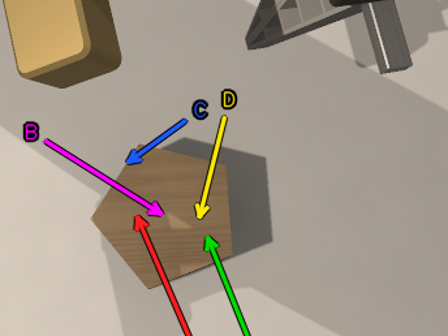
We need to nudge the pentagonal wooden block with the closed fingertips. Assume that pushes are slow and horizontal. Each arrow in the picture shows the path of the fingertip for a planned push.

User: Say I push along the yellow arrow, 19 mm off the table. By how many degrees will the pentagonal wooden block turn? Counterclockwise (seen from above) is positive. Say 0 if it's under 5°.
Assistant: -28
